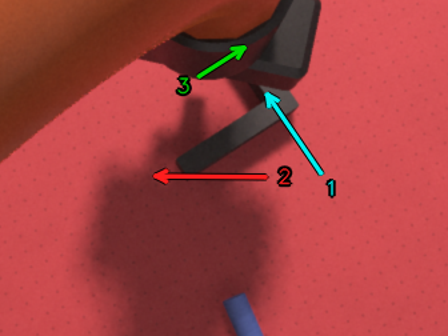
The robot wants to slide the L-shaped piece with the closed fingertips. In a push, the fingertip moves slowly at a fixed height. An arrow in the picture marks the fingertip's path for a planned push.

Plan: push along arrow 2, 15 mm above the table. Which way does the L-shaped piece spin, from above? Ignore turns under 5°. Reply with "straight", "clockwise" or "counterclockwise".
clockwise
